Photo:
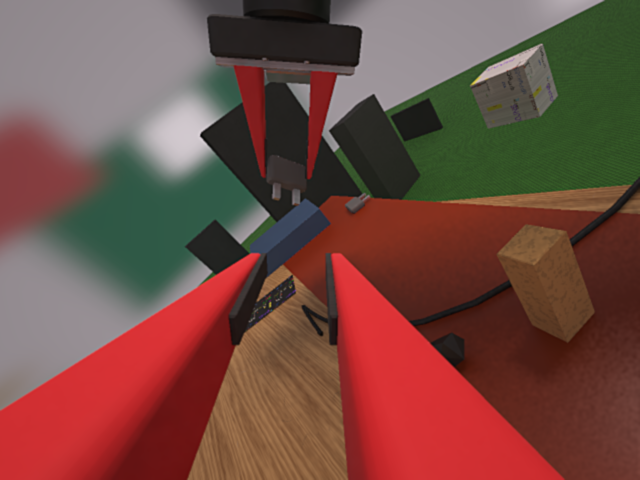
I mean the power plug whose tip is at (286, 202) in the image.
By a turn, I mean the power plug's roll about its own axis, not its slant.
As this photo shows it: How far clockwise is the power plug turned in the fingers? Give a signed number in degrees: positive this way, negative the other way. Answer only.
29.5
